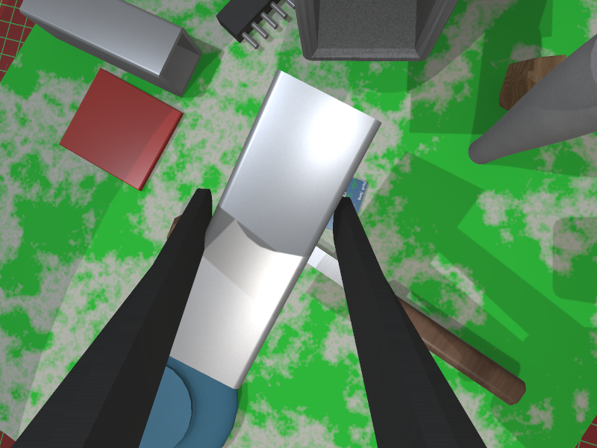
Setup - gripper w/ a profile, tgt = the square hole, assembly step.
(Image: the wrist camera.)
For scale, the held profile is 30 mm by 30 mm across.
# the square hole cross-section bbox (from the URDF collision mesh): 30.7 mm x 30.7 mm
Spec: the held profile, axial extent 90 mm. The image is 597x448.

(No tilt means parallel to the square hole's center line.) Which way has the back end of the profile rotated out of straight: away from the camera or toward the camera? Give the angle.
Away from the camera, 15°

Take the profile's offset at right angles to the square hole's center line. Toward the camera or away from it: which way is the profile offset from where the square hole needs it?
Away

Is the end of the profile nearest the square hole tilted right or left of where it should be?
right

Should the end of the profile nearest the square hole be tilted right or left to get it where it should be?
left

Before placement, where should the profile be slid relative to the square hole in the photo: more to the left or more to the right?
It should be slid more to the right.

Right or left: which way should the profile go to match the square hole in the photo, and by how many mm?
Right, 10 mm

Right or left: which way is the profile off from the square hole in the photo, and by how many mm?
Left, 10 mm
